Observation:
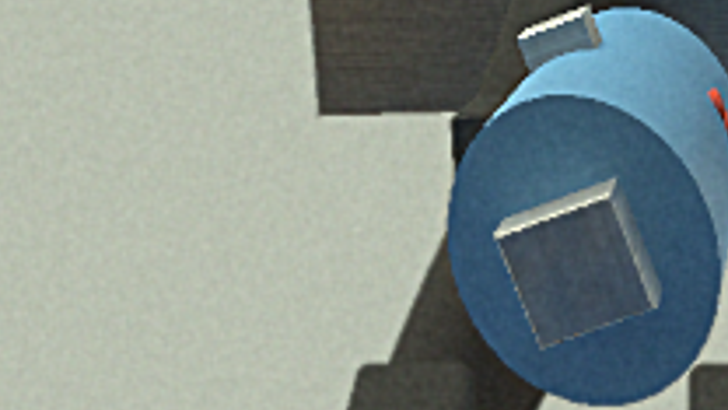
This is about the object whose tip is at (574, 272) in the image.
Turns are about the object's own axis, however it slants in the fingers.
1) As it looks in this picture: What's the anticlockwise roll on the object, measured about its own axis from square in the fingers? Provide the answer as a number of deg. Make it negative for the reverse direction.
19
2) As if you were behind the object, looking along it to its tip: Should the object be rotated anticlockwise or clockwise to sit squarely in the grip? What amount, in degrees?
anticlockwise, 19 deg
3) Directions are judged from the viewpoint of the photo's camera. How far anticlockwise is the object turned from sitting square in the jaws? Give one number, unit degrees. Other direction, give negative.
19
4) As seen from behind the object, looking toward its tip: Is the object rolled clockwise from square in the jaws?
yes
